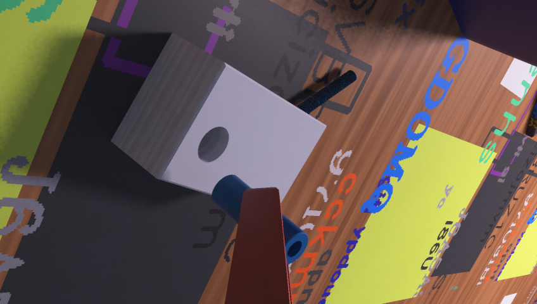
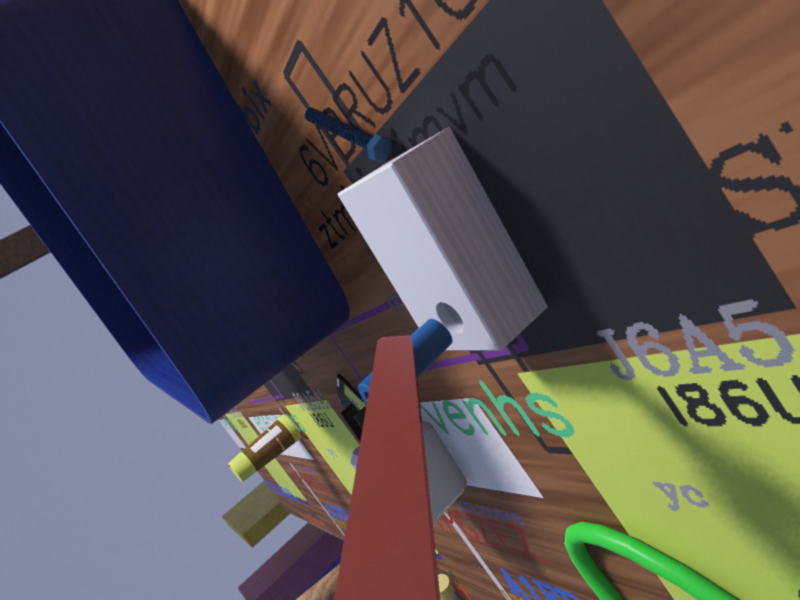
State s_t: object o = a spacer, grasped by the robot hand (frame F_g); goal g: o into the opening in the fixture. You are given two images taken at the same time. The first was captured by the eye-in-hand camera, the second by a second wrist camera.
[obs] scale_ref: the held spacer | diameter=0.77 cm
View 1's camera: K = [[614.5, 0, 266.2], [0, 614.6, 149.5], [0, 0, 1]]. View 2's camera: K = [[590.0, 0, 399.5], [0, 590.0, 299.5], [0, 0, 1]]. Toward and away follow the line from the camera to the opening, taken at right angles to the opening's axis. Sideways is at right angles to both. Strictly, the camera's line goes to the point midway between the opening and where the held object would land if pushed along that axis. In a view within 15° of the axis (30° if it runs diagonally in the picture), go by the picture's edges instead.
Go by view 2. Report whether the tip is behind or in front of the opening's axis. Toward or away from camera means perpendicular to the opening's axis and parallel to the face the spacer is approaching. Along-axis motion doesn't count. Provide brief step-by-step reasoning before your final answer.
View 2: tip at x=439, y=332, opening at x=449, y=317
View 1: tip at x=225, y=189, opening at x=213, y=144
Let g be the gap along the axis, d the offset away from view 2's camera, and s the offset downward in view 2
s ≈ 1.0 mm
In view 2 it looks 3.9 mm out along the axis: 0.87 g + 0.49 d = 3.9
In view 1 it looks 6.5 mm across the axis (down is positive): -0.89 d + 0.46 s = 6.5
Solving: g = 8.3 mm, d = -6.8 mm
Final answer: in front

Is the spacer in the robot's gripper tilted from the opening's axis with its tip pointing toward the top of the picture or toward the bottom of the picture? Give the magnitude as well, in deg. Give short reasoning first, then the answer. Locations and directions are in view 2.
Tip at x=439, y=332
10 mm back along its center line: x=410, y=360
If it were straight, that would be at x=408, y=358
The difference has a component of 2.8 px toward the bottom of the picture
At about 4.65 px/mm, that's 2.8 / 4.65 = 0.6 mm
Its rear end leans asin(0.6 / 10) = 3° that way, so its tip points toward the top of the picture
Final answer: 3 degrees up
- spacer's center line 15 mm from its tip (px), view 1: x=270, y=228
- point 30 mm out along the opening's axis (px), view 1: x=311, y=213
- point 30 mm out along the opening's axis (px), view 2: x=357, y=395
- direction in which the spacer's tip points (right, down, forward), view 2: [0.66, -0.58, 0.48]
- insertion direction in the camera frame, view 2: [0.71, -0.55, 0.45]
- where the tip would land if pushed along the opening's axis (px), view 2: x=463, y=311
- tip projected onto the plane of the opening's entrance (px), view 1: x=201, y=171
